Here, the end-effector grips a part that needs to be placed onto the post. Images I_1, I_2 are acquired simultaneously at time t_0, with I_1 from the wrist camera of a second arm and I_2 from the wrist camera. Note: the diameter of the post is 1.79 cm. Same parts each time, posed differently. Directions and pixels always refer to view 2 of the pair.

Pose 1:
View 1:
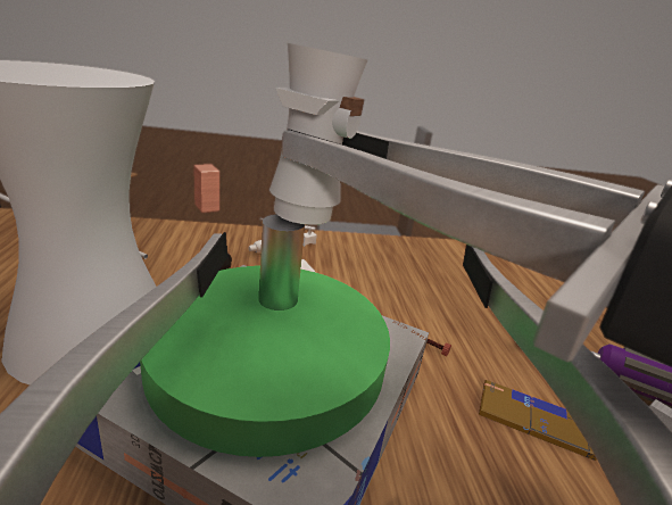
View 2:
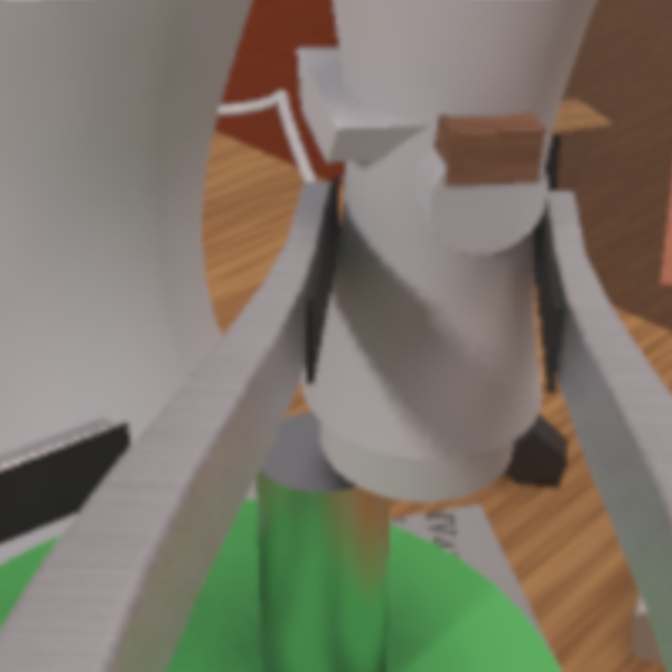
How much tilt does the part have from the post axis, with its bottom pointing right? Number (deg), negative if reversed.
-3.1

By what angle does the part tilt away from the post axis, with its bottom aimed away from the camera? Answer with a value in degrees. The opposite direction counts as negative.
1.8

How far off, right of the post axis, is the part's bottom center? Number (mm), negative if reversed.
12.2

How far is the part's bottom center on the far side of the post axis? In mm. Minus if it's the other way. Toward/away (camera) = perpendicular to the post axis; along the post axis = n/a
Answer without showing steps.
1.0
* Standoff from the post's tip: 0.9 mm

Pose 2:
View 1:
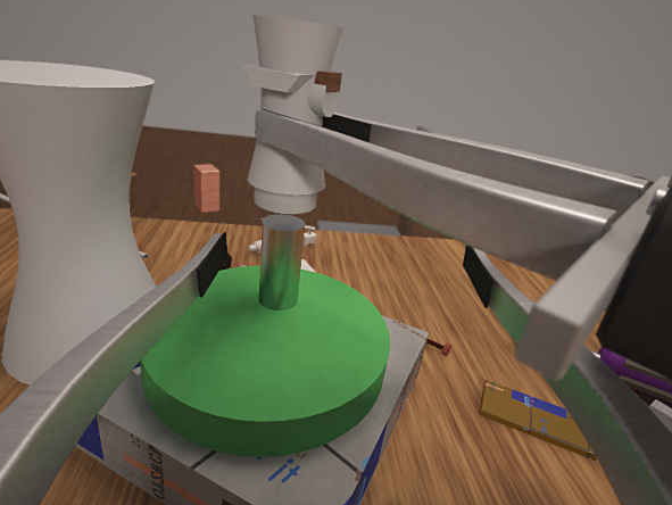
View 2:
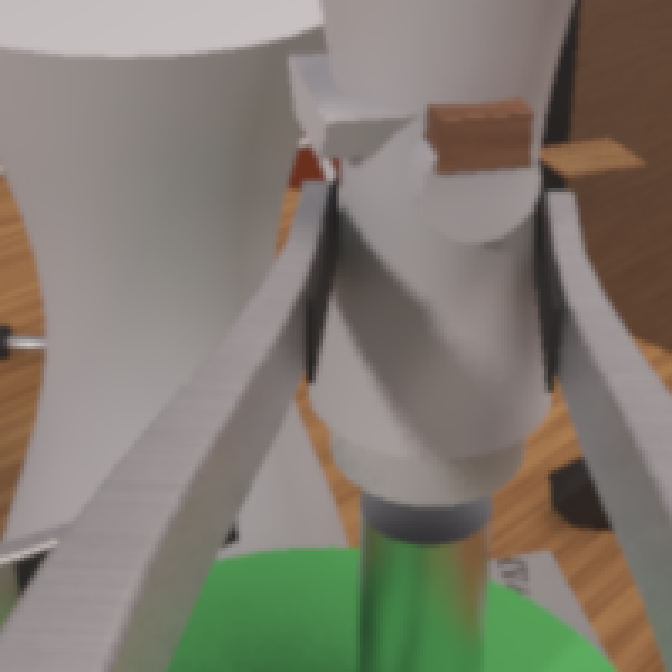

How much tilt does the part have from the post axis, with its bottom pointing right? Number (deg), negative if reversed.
0.0

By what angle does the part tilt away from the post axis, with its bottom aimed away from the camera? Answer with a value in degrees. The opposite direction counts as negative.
0.0

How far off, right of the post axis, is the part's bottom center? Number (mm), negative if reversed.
0.0

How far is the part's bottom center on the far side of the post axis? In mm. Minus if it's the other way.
0.0
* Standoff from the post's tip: 8.8 mm

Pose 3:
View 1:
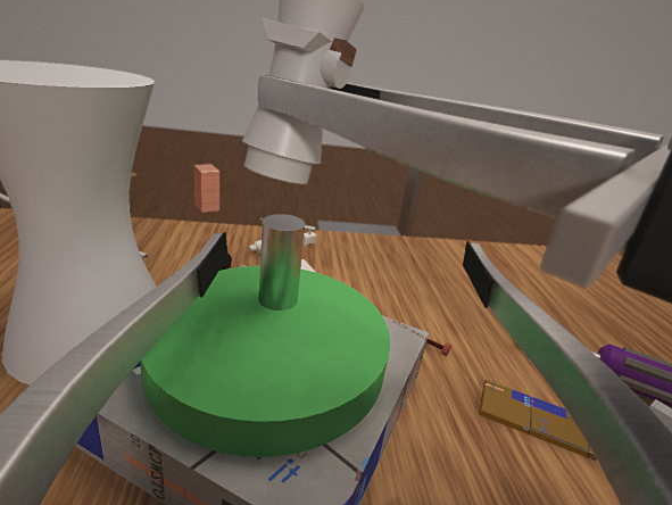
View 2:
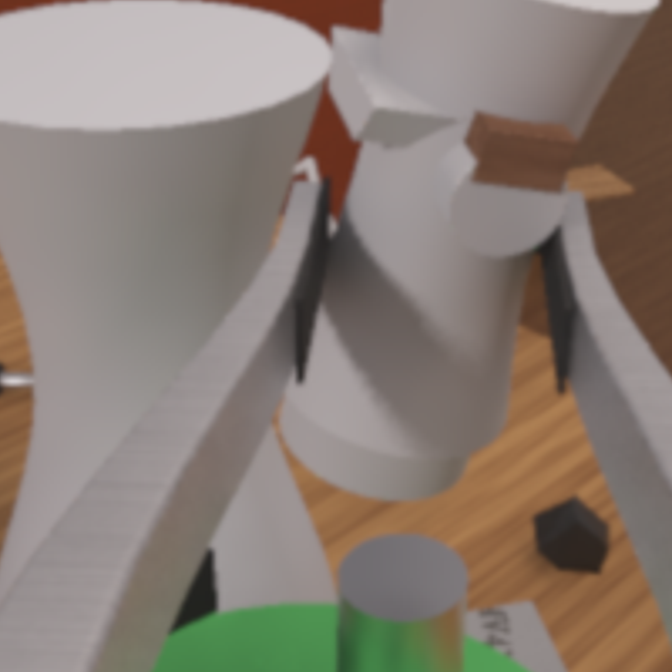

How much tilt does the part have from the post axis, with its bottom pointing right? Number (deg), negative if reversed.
-13.6

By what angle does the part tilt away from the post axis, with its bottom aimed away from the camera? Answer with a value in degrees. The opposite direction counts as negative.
1.2

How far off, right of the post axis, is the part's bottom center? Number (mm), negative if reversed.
-4.3

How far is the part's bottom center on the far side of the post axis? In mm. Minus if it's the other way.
1.8
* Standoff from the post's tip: 21.1 mm
